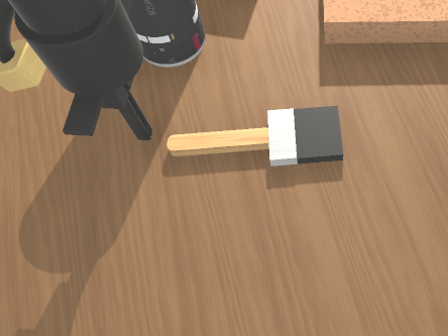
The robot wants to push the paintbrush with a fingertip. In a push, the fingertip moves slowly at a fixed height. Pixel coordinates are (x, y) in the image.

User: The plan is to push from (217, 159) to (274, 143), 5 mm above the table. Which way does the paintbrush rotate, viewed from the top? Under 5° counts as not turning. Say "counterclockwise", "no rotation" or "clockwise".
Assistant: no rotation
